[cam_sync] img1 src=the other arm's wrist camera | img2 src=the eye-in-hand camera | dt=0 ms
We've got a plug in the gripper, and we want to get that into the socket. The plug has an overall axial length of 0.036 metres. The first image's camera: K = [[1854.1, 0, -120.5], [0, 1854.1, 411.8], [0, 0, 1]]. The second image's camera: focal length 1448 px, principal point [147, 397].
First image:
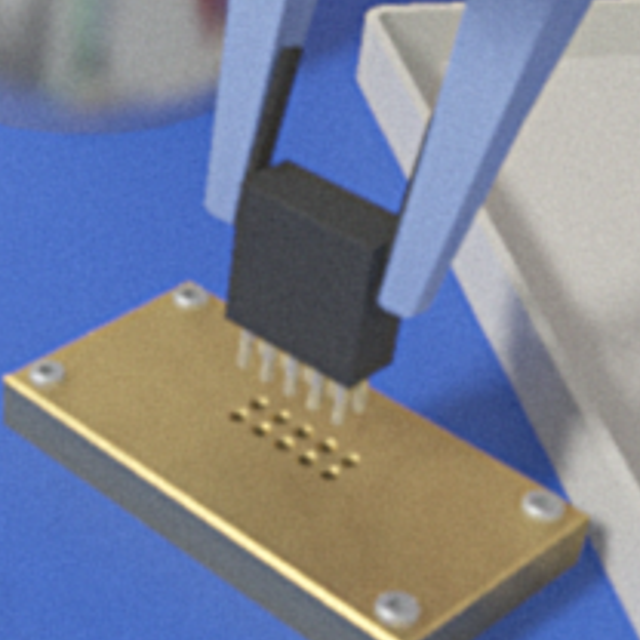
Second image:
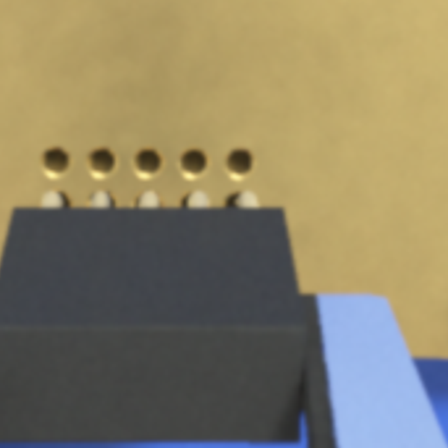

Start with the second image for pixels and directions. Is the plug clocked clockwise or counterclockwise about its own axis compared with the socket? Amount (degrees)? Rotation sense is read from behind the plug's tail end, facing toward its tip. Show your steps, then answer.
Across its tip, its midline runs from [43, 223] to [255, 223]
Matched to the socket, that would run from [43, 222] to [255, 224]
So it's rolled about 1° counterclockwise
So: Counterclockwise, 1°
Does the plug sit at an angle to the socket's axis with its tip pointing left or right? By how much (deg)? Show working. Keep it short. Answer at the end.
Tip at [149, 223]
30 mm back along its center line: [146, 354]
If it were straight, that would be at [146, 354]
The difference has a component of 0.0 px right
At about 11.5 px/mm, that's 0.0 / 11.5 = 0.0 mm
Its tail end leans asin(0.0 / 30) = 0° that way
So: 0°
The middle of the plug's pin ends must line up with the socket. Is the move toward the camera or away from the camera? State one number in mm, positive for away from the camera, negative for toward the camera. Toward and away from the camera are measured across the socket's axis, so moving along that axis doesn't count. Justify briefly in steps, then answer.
The second image: tip at [149, 223], socket at [147, 184]
The first image: tip at [300, 386], socket at [292, 438]
Let g be the gap along the axis, d the offset away from the second image's camera, and s the offset to the right in the second image
s ≈ 0.3 mm
In the second image it looks 4.0 mm out along the axis: 0.35 g + 0.94 d = 4.0
In the first image it looks 8.8 mm out along the axis: 0.79 g + 0.49 d + 0.37 s = 8.8
Solving: g = 10.9 mm, d = 0.2 mm
So: -0.2
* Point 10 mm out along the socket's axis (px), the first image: [299, 391]
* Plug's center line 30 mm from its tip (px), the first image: [323, 234]
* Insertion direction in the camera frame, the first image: [0.02, 0.79, 0.62]
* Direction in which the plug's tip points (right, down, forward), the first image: [0.02, 0.79, 0.62]
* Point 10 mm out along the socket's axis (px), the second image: [146, 218]
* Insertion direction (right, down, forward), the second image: [0.01, -0.48, 0.87]
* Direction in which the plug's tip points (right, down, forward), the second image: [0.01, -0.48, 0.87]
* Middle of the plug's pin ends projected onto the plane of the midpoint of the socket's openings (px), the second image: [150, 186]
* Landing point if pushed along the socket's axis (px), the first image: [292, 436]
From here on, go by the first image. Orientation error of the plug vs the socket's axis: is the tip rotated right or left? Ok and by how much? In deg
0°
